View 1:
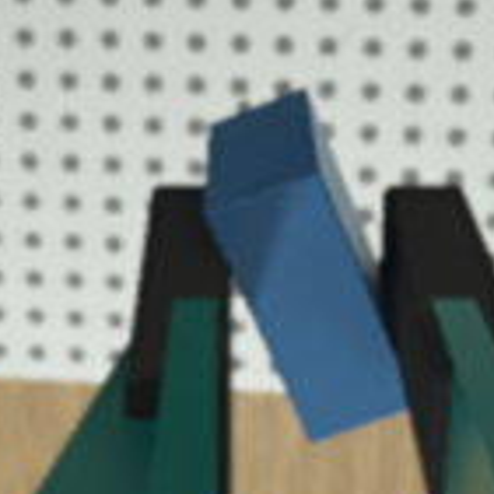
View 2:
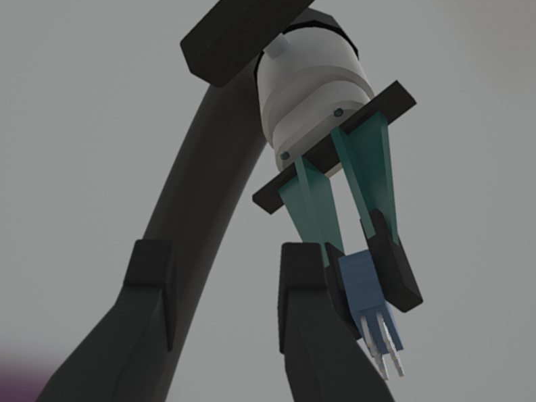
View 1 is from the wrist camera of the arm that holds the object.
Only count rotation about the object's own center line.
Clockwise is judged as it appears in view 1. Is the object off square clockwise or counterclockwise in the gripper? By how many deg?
22° counterclockwise
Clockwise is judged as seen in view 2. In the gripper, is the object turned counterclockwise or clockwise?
clockwise
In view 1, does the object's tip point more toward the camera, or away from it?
away
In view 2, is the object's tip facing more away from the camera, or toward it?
toward
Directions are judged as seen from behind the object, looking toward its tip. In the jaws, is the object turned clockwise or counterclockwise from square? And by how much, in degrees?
22° counterclockwise
